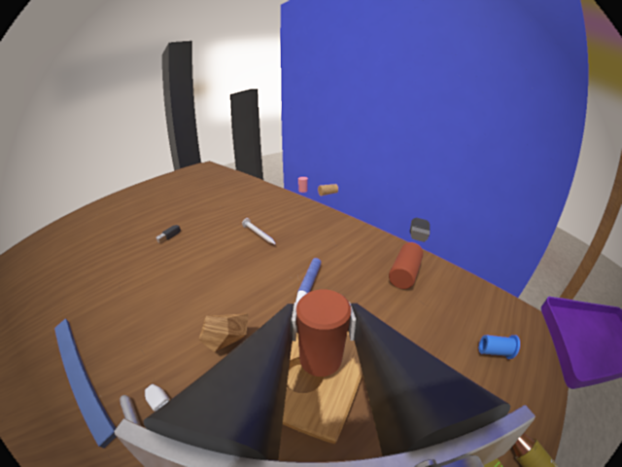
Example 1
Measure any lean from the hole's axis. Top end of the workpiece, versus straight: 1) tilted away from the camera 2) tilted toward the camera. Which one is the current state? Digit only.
1

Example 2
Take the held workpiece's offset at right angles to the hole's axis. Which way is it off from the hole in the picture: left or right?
Right

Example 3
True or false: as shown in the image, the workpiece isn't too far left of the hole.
True

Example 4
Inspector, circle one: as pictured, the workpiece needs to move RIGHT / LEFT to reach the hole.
Left

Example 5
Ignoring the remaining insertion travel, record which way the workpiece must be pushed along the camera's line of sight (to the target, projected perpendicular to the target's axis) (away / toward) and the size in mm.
Toward, 7 mm
